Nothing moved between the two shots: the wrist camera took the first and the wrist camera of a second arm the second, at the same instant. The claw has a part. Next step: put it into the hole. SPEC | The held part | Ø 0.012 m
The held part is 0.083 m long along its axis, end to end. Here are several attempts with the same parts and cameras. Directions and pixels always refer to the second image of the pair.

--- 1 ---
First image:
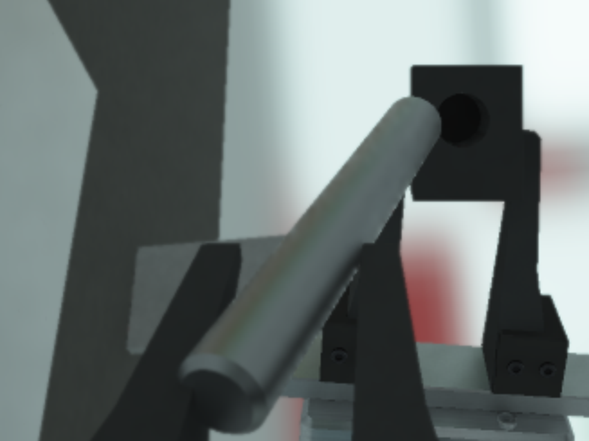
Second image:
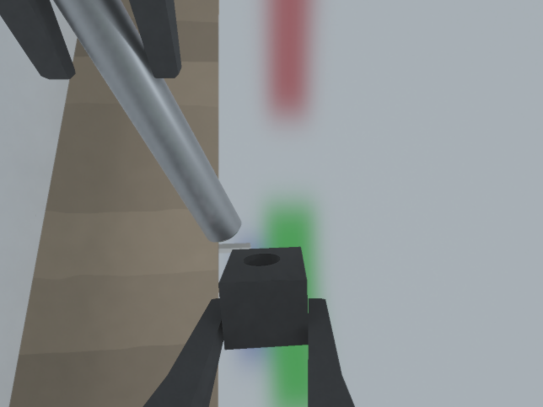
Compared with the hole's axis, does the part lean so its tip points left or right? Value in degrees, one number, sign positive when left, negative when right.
-21

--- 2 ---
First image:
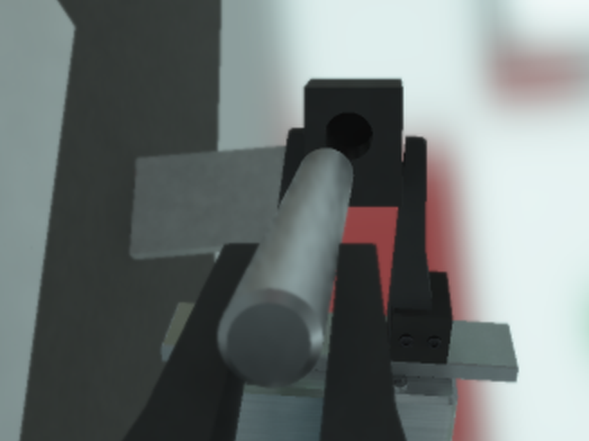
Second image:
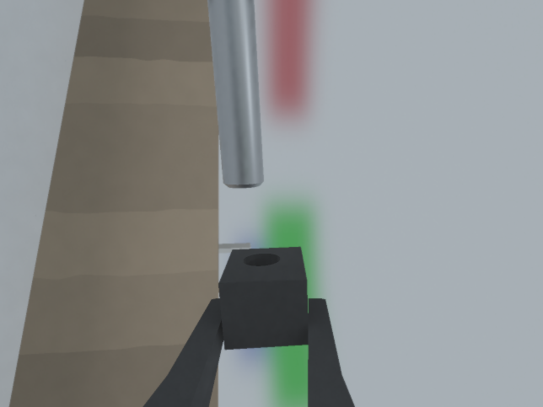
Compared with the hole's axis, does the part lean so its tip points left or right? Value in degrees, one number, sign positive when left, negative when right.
0
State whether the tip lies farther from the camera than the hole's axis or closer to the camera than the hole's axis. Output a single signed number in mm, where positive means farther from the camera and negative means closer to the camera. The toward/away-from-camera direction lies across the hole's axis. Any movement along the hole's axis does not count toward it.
-3.5

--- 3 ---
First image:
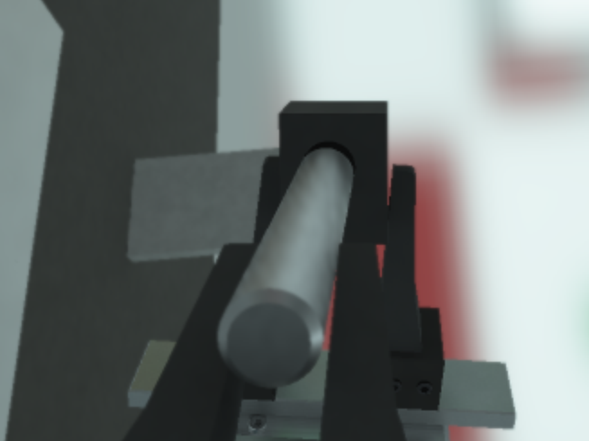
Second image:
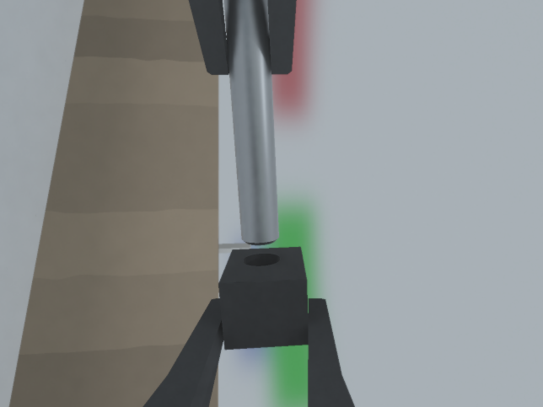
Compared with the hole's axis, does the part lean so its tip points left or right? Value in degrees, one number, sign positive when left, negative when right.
0
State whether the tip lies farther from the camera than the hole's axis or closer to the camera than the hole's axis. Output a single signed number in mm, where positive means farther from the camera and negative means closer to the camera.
0.0

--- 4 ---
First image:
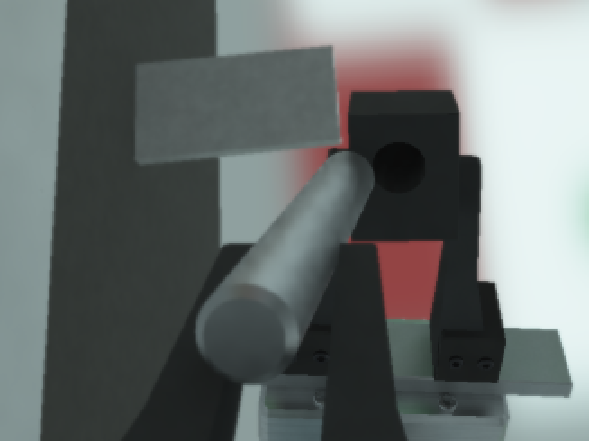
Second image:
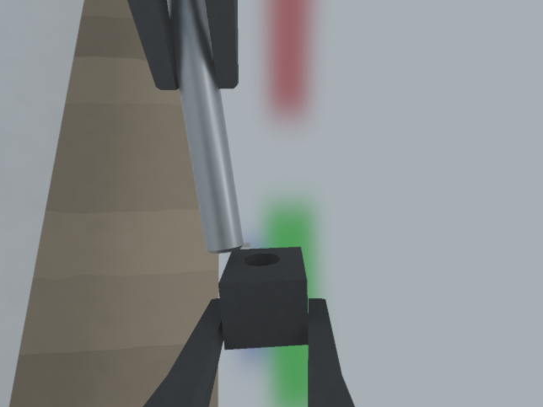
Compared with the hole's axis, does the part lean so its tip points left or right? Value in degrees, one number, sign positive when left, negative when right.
-4

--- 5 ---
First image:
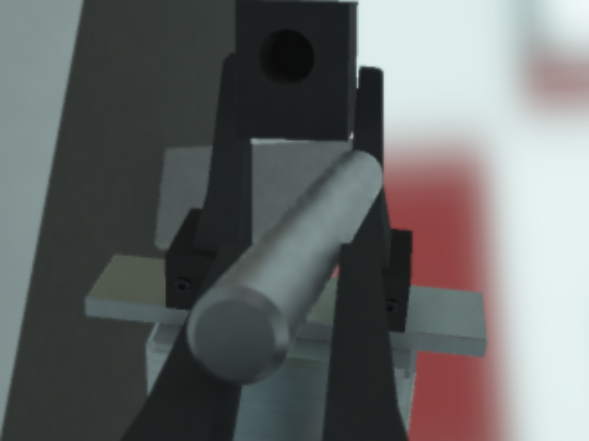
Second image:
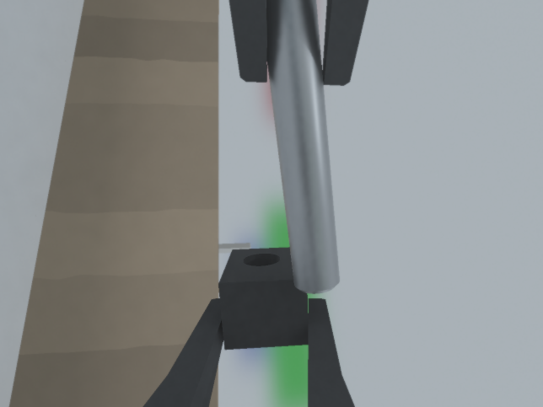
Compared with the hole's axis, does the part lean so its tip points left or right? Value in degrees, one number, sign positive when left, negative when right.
-5
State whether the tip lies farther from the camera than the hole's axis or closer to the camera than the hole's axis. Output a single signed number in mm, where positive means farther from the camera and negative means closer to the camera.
-25.4

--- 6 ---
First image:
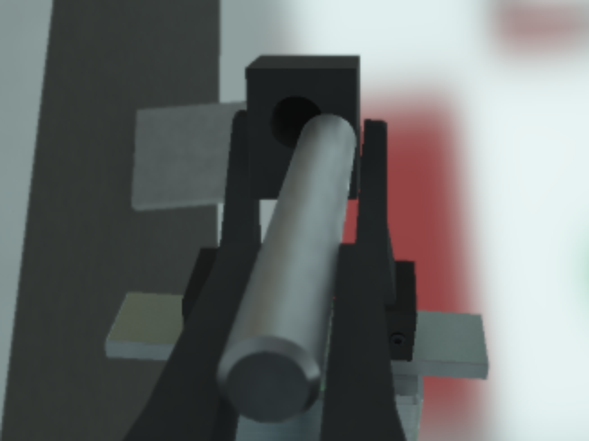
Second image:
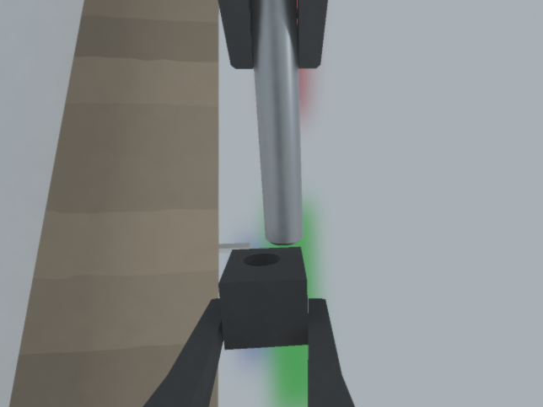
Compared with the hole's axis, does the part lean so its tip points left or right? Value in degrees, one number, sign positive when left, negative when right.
-1
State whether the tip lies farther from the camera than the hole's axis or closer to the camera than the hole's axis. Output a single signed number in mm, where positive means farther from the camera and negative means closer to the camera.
-2.2
